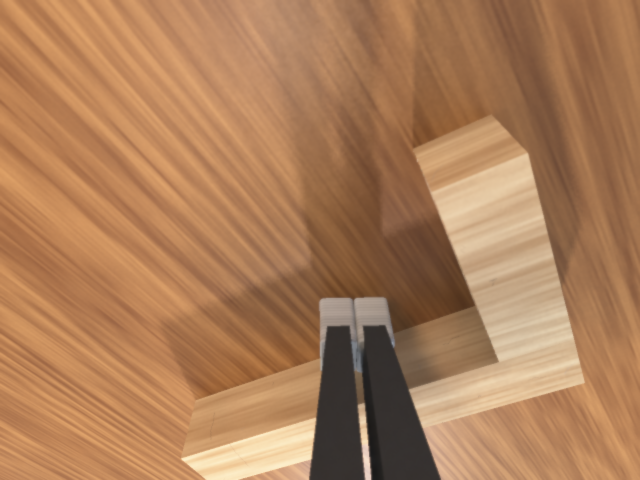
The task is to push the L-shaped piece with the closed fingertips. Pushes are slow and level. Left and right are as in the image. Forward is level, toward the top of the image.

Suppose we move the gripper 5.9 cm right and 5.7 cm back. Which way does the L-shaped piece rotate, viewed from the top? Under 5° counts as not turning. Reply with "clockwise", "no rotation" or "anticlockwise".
anticlockwise

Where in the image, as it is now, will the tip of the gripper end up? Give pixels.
(496, 419)

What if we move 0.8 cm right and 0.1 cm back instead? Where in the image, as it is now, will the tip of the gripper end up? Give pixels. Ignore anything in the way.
(377, 315)

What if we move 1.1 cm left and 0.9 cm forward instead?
(317, 292)

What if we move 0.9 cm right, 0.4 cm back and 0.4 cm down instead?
(378, 314)
